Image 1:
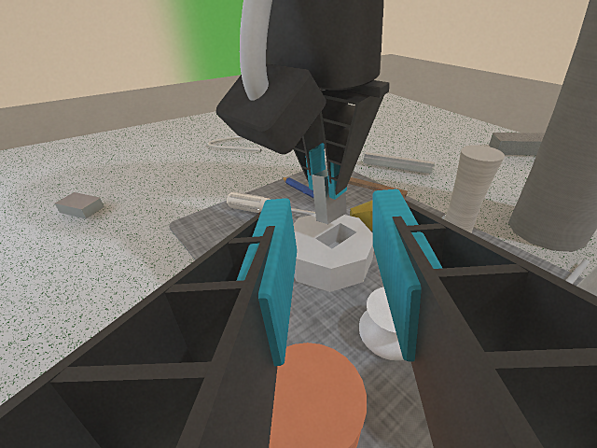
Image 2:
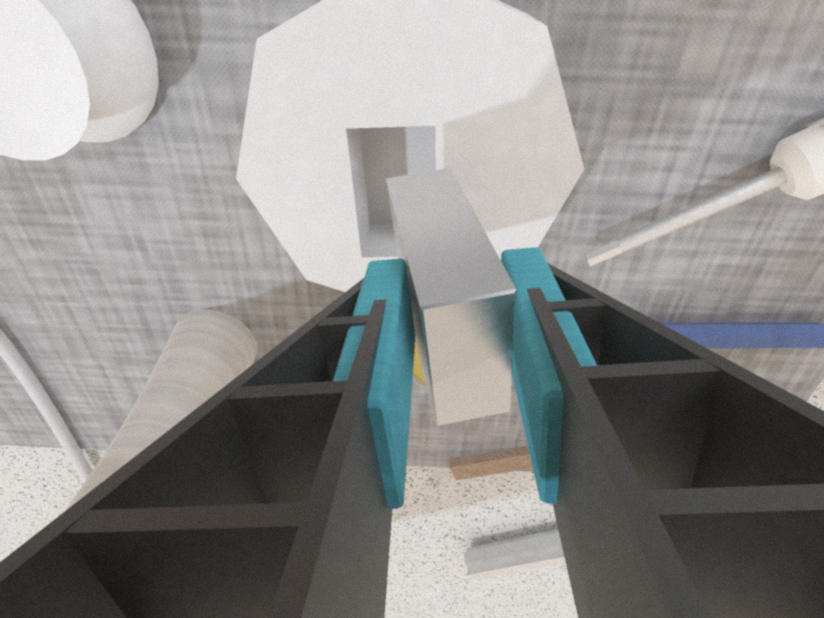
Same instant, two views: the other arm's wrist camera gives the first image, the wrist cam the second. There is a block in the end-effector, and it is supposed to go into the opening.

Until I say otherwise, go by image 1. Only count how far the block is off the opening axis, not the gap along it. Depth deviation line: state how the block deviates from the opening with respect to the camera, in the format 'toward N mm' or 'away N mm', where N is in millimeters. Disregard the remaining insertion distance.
away 5.6 mm
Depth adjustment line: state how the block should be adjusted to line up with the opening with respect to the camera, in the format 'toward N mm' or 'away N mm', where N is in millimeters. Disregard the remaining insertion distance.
toward 5.6 mm
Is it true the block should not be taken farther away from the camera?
Yes
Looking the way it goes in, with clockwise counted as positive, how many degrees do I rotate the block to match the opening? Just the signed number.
+4
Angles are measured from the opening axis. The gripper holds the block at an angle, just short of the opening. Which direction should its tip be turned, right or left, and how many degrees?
Left, 6 degrees
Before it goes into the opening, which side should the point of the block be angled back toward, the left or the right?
It should be angled back toward the left.
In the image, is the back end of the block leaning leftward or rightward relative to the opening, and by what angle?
Leftward, 6°
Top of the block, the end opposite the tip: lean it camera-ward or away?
Camera-ward
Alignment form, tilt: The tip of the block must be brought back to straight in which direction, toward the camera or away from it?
The tip must be brought back 10° away from the camera.
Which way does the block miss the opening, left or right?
left
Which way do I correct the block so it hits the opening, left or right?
right
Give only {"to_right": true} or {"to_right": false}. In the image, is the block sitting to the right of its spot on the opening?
{"to_right": false}
